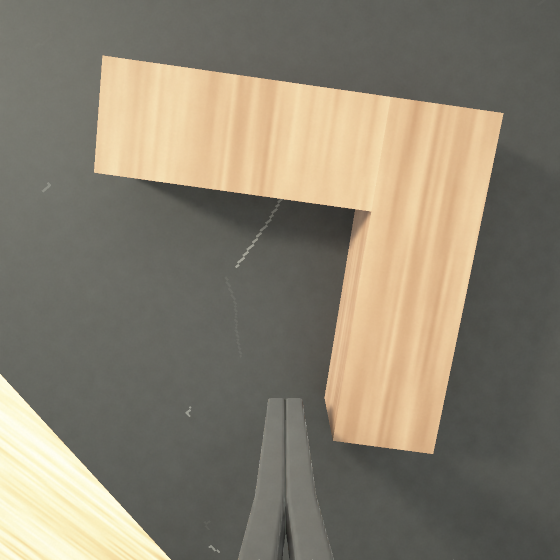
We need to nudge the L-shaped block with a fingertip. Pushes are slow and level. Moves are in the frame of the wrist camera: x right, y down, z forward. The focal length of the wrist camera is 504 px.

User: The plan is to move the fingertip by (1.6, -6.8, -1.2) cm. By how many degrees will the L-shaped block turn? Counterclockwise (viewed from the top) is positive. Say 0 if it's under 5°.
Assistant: 0
